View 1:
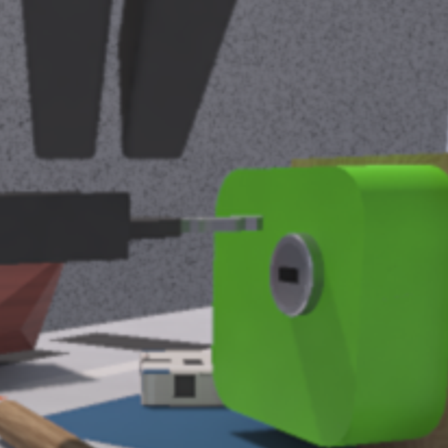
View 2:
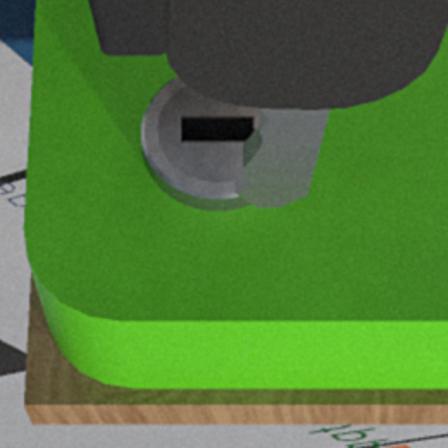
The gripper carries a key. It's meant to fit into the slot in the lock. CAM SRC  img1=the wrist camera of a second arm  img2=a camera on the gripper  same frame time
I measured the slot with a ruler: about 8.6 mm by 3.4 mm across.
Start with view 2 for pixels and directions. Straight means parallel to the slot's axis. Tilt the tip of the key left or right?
Right
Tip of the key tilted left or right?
Left
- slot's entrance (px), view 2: (217, 129)
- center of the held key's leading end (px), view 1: (261, 223)
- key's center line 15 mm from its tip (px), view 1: (197, 225)
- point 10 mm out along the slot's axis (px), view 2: (218, 80)
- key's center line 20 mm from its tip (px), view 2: (288, 94)
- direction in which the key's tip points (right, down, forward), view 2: [-0.05, 0.35, 0.94]
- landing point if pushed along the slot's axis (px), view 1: (278, 222)
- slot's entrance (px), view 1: (288, 275)
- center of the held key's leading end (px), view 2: (268, 196)
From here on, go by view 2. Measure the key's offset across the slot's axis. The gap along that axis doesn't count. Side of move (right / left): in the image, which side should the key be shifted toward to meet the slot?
Left
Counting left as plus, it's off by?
-6.1 mm
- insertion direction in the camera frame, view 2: [0.00, 0.34, 0.94]
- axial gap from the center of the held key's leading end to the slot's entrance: 0.42 cm
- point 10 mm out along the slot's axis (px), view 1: (247, 276)
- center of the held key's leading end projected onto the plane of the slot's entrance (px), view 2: (266, 214)
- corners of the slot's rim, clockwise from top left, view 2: (180, 116), (254, 116), (254, 142), (180, 142)
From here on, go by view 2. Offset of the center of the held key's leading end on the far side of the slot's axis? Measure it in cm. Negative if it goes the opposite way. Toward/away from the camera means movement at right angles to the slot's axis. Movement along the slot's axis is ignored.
-1.07
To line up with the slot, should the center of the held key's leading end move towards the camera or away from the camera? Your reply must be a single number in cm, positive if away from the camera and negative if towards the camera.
1.07
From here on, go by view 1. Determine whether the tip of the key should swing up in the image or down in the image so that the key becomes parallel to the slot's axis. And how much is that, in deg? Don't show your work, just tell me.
0°
